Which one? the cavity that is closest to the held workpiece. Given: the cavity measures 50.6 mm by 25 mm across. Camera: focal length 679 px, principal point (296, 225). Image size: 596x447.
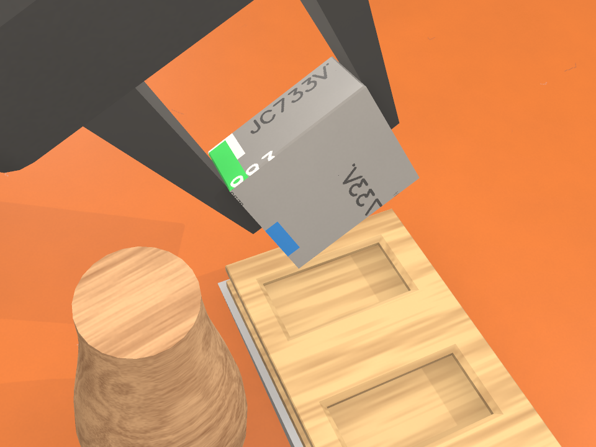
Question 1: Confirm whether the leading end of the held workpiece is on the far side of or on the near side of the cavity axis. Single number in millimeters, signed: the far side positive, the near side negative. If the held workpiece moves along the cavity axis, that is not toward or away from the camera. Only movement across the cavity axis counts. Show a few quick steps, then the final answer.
Leading end at (344, 205), cavity at (337, 284)
Gap along the axis ≈ 36.1 mm
Pushed straight in, it lands at (334, 266)
Its miss has a component of 17.5 px to the far side
Scale that way ≈ 2.14 px/mm
Offset = 17.5 / 2.14 = 8.2 mm
So: +8.2
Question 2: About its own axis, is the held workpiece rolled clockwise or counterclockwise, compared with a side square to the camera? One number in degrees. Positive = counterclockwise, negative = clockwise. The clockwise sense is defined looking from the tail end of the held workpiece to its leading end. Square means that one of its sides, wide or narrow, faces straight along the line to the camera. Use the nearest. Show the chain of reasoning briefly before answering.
Across its leading end, its midline runs from (288, 247) to (401, 162)
Square to the camera, that would run from (287, 246) to (402, 163)
So it's rolled about 1° counterclockwise
So: +1
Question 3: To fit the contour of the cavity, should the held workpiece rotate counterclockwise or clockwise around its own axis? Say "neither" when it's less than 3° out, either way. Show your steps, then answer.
Across its leading end, its midline runs from (288, 247) to (401, 162)
Matched to the cavity, that would run from (288, 247) to (401, 162)
So it's rolled about 0°
So: neither
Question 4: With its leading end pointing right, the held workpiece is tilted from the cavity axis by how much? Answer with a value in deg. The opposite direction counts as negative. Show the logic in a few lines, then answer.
Leading end at (344, 205)
30 mm back along its center line: (302, 148)
If it were straight, that would be at (354, 142)
The difference has a component of 50.3 px left
At about 3.2 px/mm, that's 50.3 / 3.2 = 15.7 mm
Its tail end leans asin(15.7 / 30) = 32° that way, so its leading end points right
So: +32
